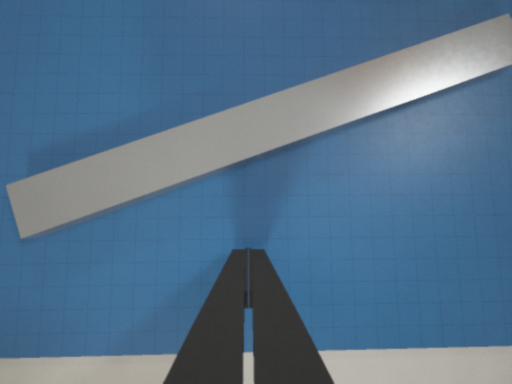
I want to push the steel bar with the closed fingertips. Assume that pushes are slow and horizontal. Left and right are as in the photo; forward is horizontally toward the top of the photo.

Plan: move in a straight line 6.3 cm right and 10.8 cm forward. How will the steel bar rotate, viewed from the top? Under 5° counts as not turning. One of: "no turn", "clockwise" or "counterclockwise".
counterclockwise
